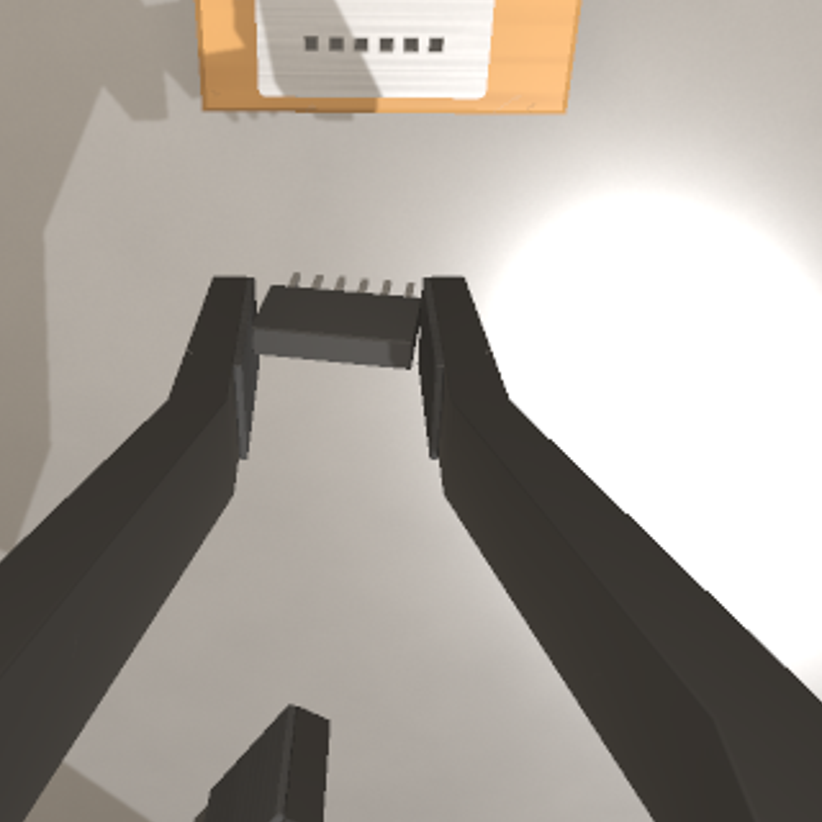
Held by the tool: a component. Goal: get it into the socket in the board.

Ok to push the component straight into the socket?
No. Swing the component's tail end 10° right, pivoting on its leading end. Move the component 0.49 cm right and 3.35 cm closer to the camera. Then slide it straight in.
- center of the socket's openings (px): (373, 44)
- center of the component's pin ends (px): (353, 280)
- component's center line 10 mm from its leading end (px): (342, 313)
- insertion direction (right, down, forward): [0.00, -0.52, 0.85]
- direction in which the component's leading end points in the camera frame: [0.17, -0.51, 0.84]
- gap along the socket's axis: 0.75 cm
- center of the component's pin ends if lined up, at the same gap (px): (375, 60)
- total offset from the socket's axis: 3.39 cm
